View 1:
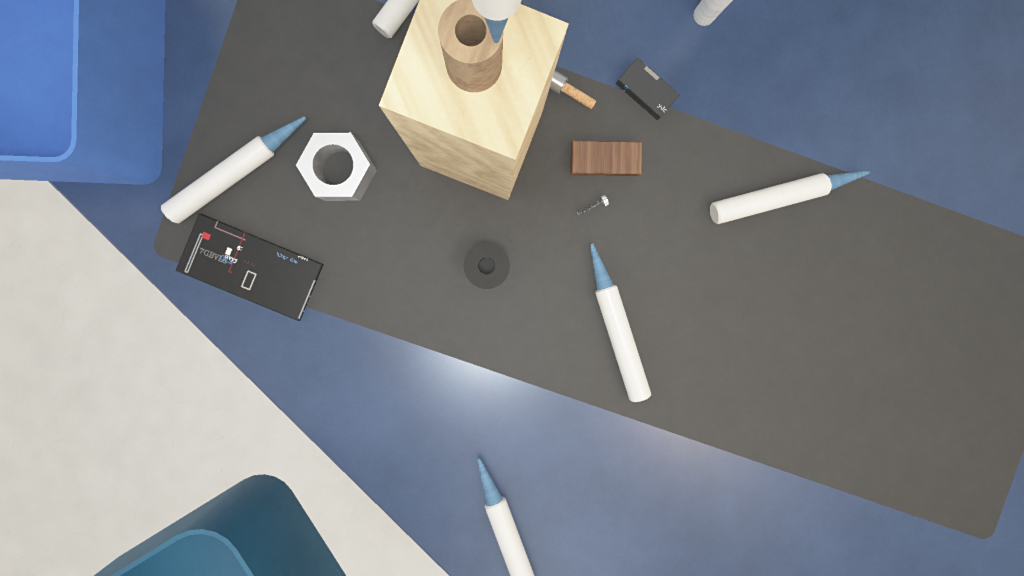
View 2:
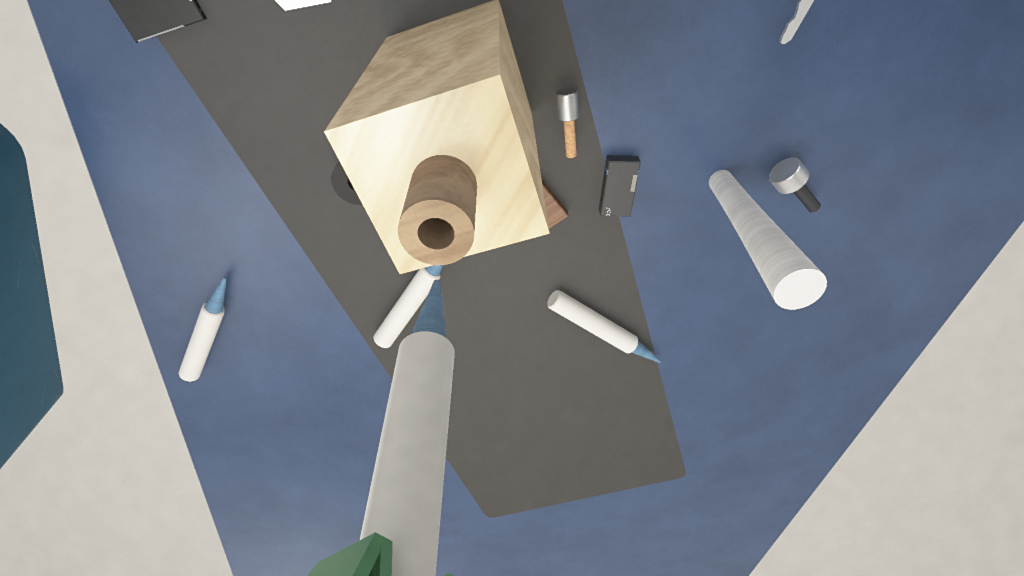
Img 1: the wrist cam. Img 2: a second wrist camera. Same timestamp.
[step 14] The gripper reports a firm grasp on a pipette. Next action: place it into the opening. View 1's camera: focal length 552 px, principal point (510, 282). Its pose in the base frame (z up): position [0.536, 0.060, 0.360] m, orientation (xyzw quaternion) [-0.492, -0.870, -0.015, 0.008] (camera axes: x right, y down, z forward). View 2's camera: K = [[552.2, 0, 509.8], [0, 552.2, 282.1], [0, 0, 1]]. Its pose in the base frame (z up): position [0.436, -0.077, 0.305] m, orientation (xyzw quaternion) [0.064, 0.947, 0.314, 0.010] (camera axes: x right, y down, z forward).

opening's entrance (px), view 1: (470, 30)
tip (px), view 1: (496, 40)
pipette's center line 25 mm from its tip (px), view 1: (496, 4)
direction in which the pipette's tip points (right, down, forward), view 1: [-0.03, -0.02, 1.00]
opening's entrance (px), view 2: (436, 233)
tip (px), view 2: (436, 282)
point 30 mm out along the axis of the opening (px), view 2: (426, 294)
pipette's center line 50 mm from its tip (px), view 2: (418, 411)
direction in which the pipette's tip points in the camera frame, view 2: [-0.02, -0.60, 0.80]
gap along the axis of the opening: 9.1 mm
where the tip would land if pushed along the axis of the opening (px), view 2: (439, 265)
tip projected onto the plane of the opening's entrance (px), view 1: (496, 50)

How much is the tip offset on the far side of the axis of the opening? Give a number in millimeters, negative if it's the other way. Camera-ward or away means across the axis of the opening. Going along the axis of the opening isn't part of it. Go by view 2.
11.2

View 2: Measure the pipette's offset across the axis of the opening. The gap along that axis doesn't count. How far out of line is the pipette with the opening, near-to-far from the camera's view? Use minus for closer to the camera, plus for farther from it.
+11.2 mm

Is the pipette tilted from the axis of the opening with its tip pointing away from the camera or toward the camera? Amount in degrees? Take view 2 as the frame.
0.0°

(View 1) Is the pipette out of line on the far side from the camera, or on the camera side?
On the camera side, 7.5 mm.

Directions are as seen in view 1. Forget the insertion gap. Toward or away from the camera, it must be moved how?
Away from the camera
